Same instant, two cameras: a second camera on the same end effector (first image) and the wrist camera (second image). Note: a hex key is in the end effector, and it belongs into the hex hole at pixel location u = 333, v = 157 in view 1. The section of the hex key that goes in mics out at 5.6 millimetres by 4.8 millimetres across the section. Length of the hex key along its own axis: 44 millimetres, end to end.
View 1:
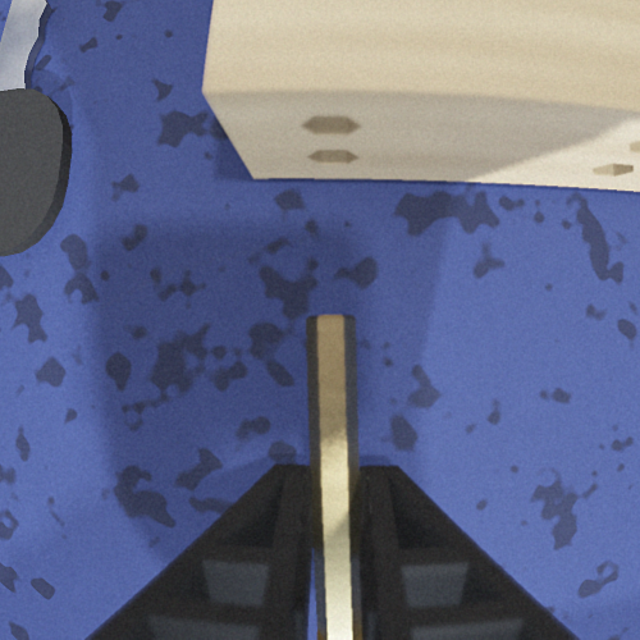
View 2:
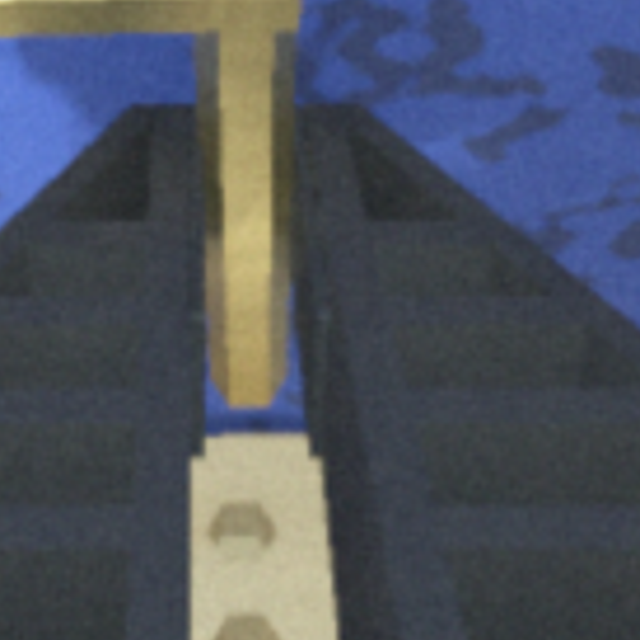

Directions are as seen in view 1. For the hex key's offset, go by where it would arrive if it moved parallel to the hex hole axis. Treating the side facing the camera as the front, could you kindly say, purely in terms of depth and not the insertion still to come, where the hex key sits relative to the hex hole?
Behind it
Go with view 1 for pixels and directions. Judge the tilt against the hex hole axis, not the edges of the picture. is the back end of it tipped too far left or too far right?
right
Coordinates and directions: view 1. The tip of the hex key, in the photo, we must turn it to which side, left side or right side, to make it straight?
right
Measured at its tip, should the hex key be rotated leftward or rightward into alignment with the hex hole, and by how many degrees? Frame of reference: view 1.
Rightward, 2°
